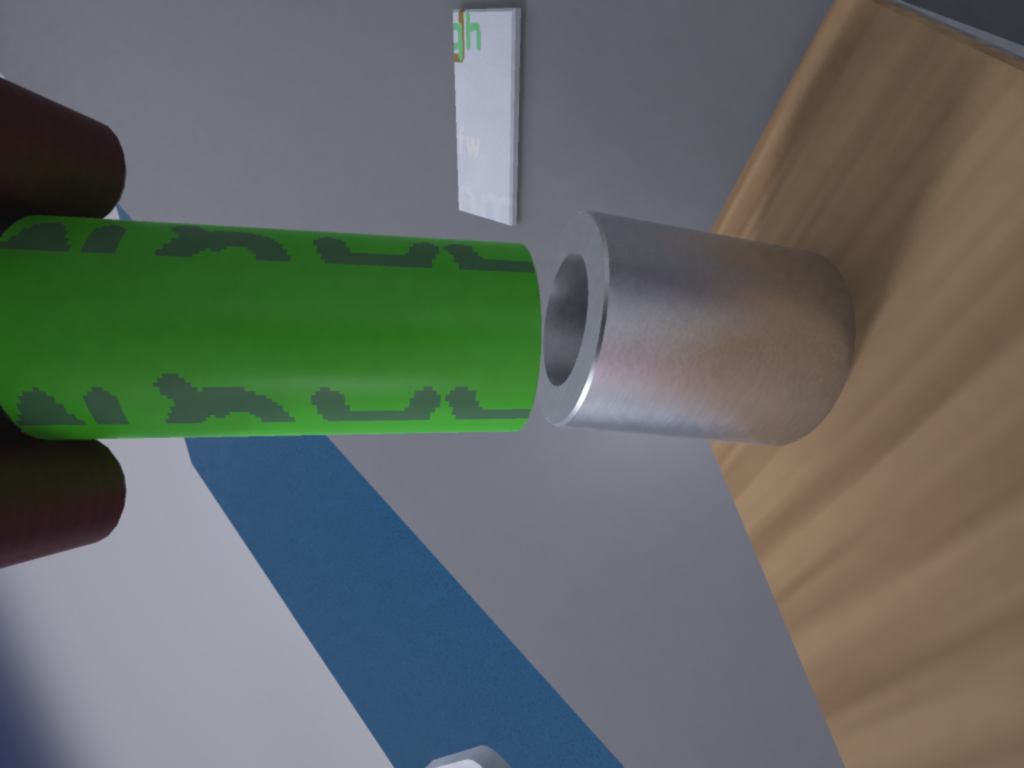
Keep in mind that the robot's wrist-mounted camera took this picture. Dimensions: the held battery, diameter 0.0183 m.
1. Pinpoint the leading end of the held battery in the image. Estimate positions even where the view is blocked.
(518, 338)

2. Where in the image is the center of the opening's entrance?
(563, 319)

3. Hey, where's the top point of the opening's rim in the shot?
(572, 252)

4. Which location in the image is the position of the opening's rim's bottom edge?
(554, 385)

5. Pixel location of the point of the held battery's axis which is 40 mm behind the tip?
(50, 329)

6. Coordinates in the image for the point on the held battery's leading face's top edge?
(521, 243)

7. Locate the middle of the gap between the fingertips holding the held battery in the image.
(60, 333)

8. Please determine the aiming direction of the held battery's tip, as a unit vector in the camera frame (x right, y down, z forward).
[0.97, 0.00, 0.23]

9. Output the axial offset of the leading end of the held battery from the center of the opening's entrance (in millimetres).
11 mm

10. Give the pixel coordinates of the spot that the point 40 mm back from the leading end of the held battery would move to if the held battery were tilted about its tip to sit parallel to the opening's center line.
(52, 279)

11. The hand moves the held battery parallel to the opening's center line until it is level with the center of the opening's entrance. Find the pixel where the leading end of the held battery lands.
(622, 351)

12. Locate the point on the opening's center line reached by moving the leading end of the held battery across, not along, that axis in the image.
(485, 309)

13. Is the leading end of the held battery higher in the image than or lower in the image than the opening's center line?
Lower

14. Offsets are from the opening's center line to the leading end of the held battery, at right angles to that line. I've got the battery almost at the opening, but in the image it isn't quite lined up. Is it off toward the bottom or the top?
bottom

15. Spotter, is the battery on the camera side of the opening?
Yes

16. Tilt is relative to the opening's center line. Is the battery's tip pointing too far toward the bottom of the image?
No

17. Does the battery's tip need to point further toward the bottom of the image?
Yes

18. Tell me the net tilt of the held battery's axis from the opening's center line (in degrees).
6°
